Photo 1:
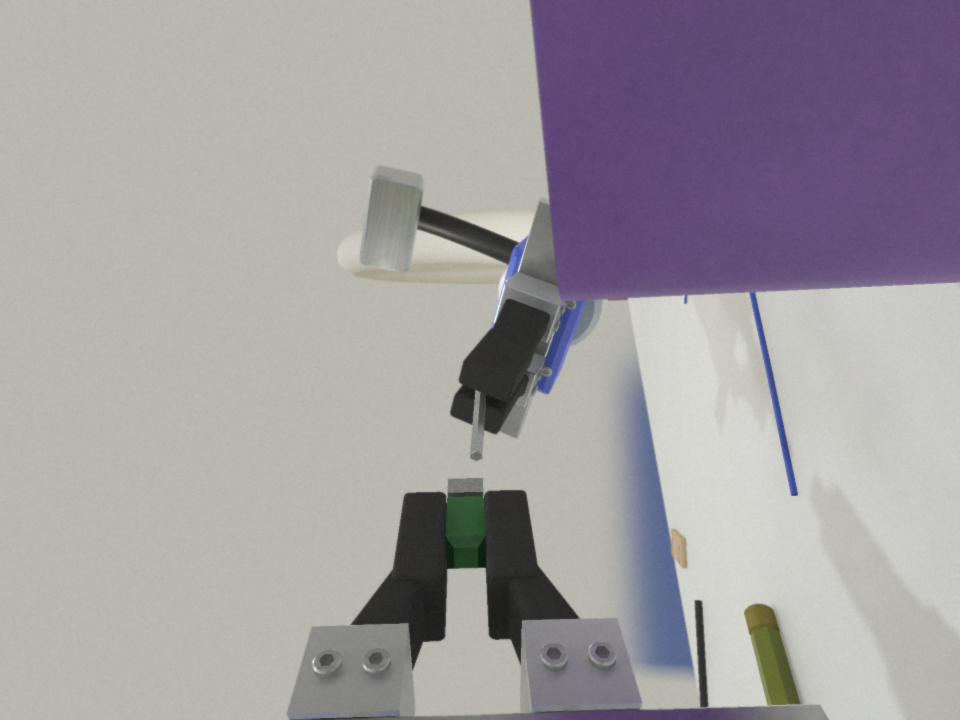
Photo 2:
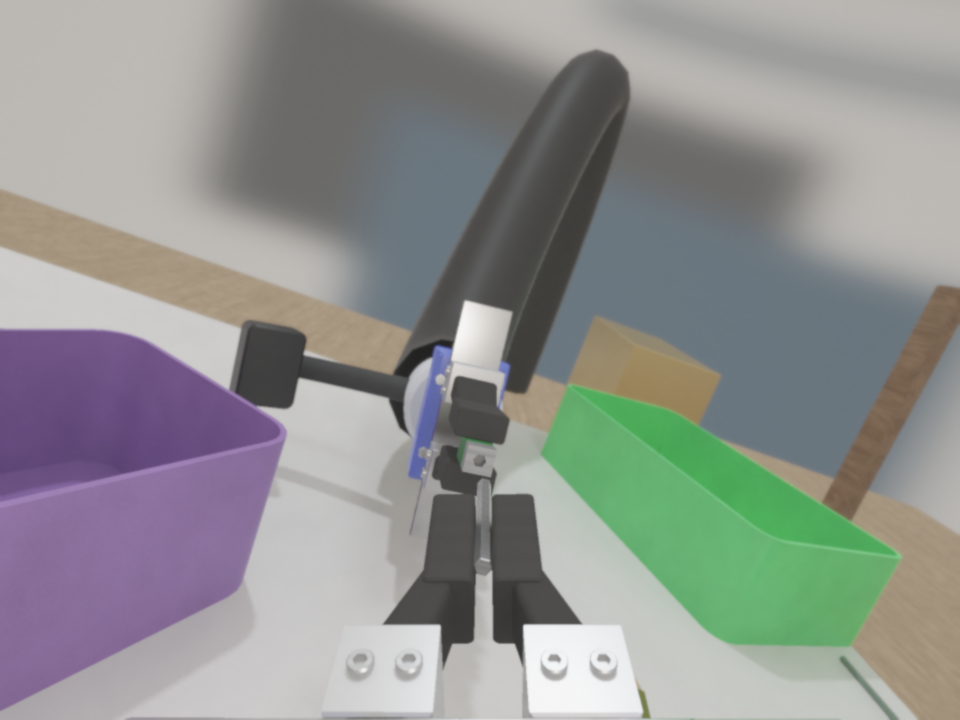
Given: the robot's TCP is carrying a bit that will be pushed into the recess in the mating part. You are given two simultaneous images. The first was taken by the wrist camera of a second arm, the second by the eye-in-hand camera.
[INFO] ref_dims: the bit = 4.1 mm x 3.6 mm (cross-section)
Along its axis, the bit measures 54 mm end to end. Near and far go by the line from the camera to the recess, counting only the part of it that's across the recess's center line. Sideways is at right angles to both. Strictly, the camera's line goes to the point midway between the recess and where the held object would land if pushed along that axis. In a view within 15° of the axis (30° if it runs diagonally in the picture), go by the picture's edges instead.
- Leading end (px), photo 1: (476, 456)
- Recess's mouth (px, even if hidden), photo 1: (465, 493)
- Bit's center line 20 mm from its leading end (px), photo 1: (479, 415)
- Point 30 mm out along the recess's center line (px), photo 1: (465, 434)
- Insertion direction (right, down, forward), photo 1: [0.03, 0.41, -0.91]
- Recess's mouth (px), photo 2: (479, 460)
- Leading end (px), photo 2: (484, 484)
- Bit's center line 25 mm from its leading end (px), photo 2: (483, 515)
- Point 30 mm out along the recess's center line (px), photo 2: (492, 486)
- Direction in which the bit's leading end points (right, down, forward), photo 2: [0.01, -0.11, 0.99]
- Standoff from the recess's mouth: 17.4 mm
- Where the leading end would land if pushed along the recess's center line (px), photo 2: (477, 469)
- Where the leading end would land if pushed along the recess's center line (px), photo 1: (477, 493)

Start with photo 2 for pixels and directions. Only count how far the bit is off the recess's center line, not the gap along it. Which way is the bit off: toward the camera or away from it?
Away from the camera, 2.4 mm.

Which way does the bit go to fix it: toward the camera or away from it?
Toward the camera, 2.4 mm.

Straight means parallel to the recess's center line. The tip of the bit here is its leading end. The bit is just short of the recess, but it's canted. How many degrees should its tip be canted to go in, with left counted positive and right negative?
+8°

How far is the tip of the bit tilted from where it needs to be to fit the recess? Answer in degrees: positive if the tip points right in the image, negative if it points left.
+8°

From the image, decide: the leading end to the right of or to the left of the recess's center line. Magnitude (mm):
2.0 mm left

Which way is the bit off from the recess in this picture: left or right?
left
